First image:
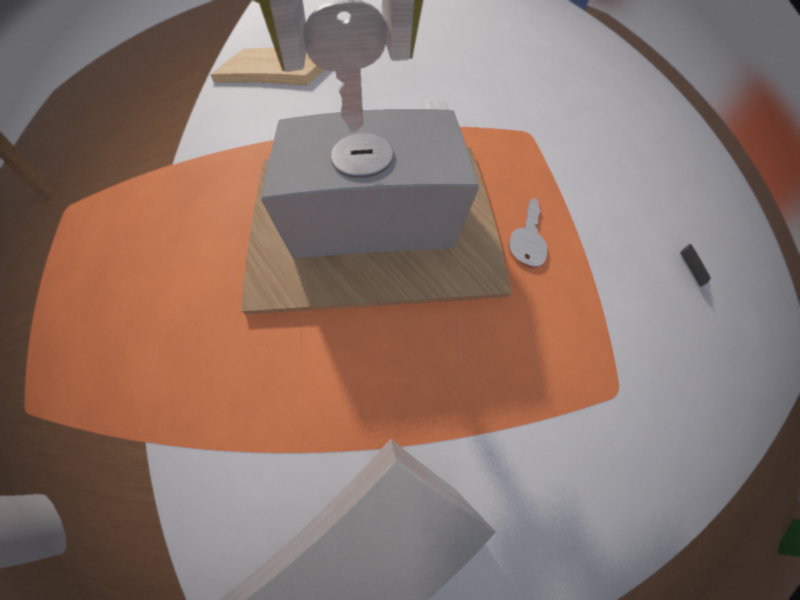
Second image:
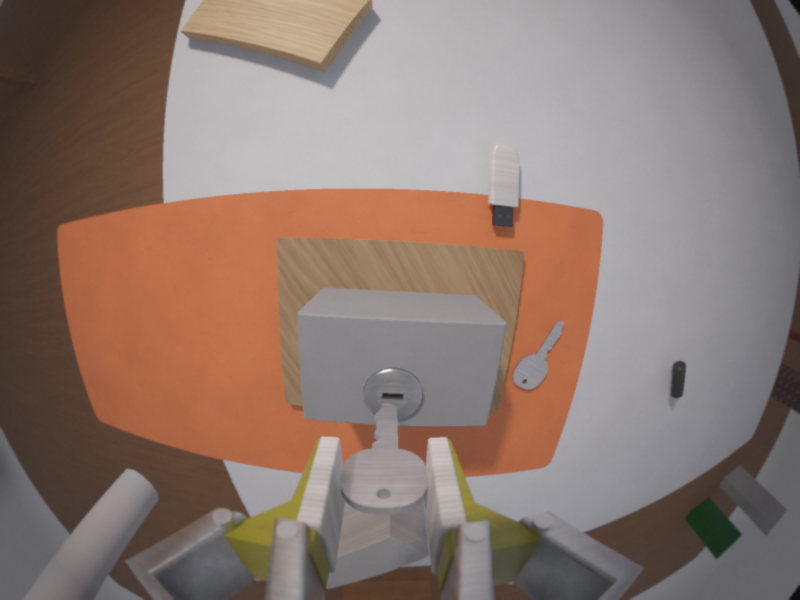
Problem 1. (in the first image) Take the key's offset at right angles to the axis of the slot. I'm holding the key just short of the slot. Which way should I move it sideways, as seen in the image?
Right.

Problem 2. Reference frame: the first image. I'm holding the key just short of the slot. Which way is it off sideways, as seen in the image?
Left.

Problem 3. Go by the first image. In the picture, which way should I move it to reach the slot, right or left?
right

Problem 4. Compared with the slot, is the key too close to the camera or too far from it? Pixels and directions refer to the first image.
Too far
